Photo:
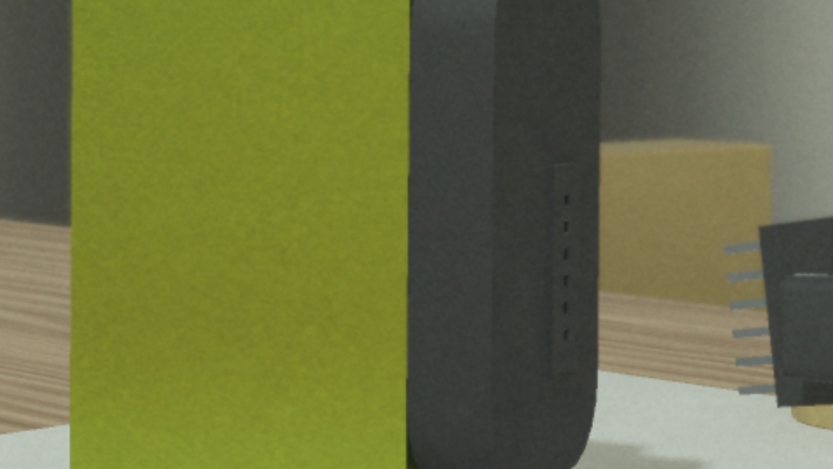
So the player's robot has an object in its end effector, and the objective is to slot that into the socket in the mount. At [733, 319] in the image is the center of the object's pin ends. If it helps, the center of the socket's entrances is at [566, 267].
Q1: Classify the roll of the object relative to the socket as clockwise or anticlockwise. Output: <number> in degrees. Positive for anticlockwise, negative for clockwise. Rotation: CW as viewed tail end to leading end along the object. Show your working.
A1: Across its leading end, its midline runs from [726, 245] to [741, 394]
Matched to the socket, that would run from [722, 245] to [745, 394]
So it's rolled about 4° clockwise
Answer: -4
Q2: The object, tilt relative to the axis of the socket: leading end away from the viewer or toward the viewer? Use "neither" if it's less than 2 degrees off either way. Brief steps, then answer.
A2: If it were straight, the object would be seen about 73° from end-on
It's seen about 45° from end-on
Its tail end leans 73 - 45 = 28° toward the viewer, so its leading end points away from the viewer
Answer: Away
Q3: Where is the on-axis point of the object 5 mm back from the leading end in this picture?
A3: [763, 317]
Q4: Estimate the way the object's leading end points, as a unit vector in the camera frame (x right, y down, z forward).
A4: [-0.54, 0.16, 0.82]
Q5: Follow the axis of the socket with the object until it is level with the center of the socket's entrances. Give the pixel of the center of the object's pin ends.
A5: [567, 307]
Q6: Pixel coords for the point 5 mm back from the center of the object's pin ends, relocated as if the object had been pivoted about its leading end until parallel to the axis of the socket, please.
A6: [773, 322]
